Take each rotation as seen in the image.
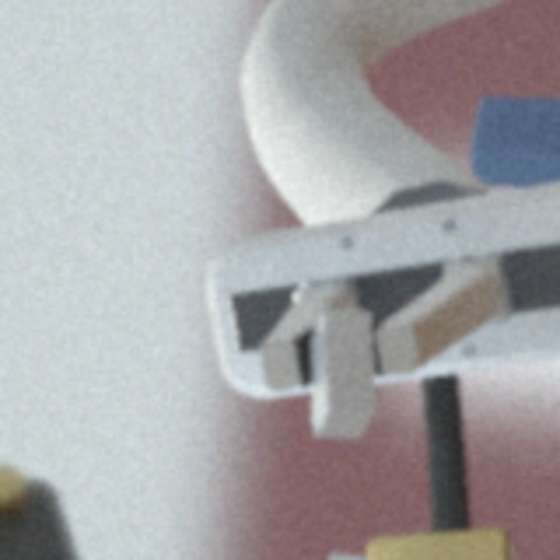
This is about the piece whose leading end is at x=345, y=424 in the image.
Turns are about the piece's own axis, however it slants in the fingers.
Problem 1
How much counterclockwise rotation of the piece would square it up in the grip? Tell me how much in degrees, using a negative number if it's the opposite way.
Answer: 24
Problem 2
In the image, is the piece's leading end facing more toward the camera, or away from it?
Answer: toward
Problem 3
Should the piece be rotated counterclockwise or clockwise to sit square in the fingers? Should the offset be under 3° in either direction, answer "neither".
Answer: counterclockwise
